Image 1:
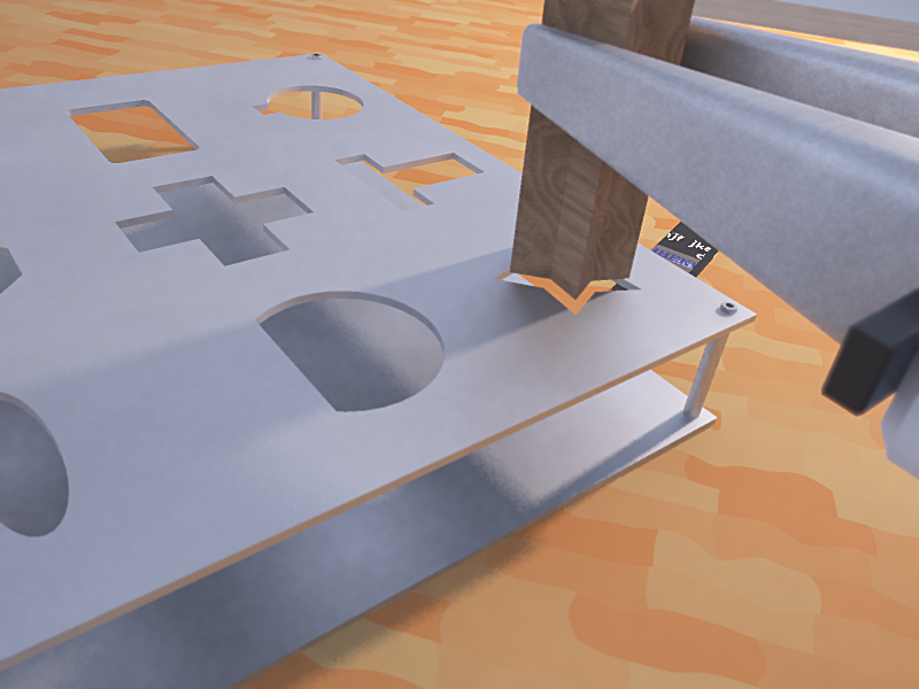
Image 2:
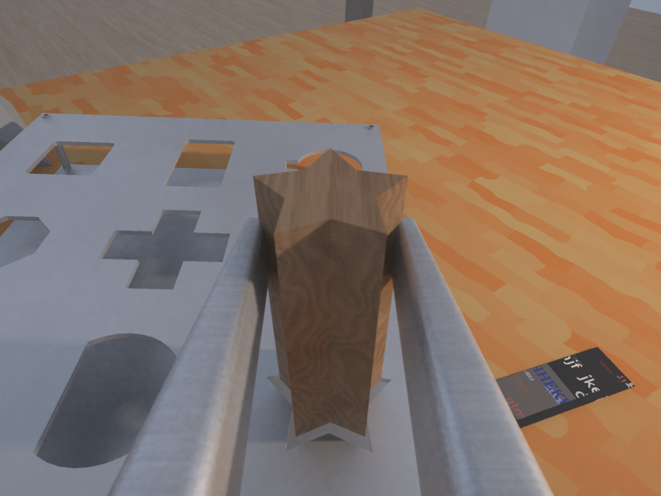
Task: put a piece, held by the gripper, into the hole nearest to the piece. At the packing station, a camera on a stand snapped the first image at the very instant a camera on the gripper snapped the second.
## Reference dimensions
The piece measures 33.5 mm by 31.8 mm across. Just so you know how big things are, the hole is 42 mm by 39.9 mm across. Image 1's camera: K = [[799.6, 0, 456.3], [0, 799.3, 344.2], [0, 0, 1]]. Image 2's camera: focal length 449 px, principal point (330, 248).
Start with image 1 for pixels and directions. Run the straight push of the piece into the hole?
Yes. It's lined up and straight, so guide it straight in.
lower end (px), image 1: (567, 265)
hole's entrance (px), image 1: (564, 271)
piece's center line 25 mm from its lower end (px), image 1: (581, 184)
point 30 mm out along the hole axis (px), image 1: (585, 172)
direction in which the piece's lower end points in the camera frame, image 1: [-0.07, 0.79, 0.61]
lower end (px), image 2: (330, 393)
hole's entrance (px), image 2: (329, 396)
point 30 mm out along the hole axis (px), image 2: (332, 340)
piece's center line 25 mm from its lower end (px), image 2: (330, 346)
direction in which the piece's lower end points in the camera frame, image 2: [0.00, 0.75, 0.66]
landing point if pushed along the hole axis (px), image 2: (330, 396)
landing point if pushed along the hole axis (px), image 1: (565, 270)
